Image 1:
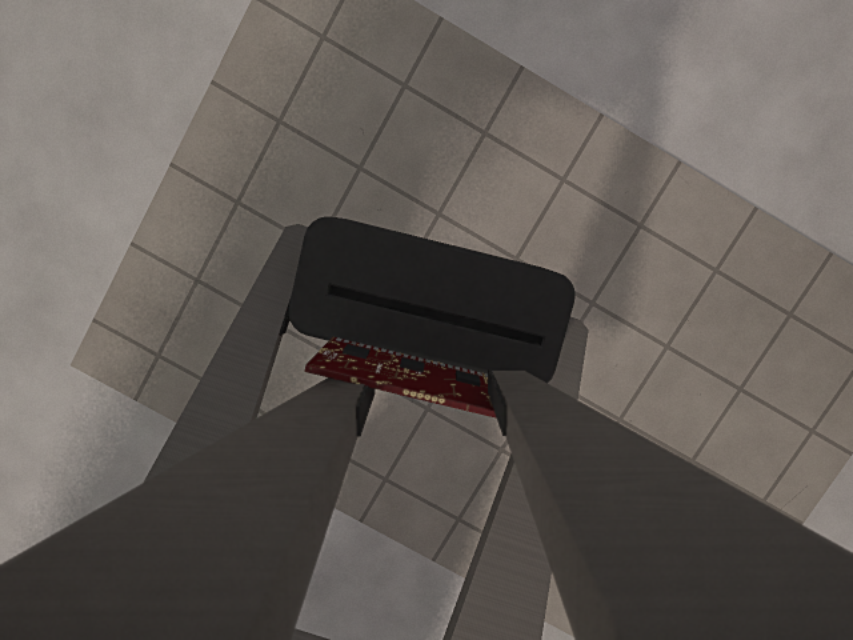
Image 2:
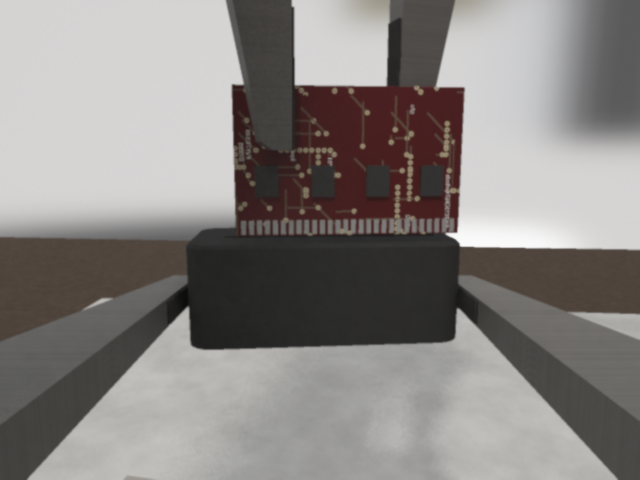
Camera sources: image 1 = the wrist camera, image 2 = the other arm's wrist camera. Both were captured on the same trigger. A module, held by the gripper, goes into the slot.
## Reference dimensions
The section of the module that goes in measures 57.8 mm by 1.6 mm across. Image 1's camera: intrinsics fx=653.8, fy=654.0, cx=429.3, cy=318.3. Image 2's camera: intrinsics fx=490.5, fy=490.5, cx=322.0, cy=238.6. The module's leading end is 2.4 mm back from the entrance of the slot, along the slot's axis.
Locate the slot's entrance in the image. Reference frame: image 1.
[436, 316]
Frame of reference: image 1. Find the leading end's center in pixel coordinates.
[437, 365]
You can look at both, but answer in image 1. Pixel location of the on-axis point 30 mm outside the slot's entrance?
[437, 333]
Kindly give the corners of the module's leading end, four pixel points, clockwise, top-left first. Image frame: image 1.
[336, 337], [540, 386], [538, 392], [334, 343]
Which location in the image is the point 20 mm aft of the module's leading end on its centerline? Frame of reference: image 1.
[438, 382]
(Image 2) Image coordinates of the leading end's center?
[348, 234]
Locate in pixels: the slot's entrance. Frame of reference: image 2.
[330, 235]
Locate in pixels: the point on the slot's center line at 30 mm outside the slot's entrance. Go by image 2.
[331, 128]
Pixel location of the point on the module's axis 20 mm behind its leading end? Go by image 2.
[349, 156]
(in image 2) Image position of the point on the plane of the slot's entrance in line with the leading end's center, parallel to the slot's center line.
[348, 243]
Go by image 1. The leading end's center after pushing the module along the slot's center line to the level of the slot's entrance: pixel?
[437, 363]
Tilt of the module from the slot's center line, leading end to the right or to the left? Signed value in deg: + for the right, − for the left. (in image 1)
0
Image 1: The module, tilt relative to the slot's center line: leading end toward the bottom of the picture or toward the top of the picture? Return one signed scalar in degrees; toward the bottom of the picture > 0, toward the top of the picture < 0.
0
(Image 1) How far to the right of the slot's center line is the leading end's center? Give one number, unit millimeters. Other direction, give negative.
0.4
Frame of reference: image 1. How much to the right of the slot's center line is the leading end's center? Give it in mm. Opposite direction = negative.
0.4
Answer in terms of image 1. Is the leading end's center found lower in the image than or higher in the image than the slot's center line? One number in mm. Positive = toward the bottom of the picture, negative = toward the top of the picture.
12.8
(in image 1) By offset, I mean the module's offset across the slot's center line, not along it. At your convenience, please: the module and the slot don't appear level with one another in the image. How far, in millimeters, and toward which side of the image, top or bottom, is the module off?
Toward the bottom, 12.8 mm
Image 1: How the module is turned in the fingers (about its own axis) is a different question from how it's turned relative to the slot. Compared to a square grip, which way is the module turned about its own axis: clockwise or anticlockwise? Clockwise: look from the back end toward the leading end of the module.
clockwise
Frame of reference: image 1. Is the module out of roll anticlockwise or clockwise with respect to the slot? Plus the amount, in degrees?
0°
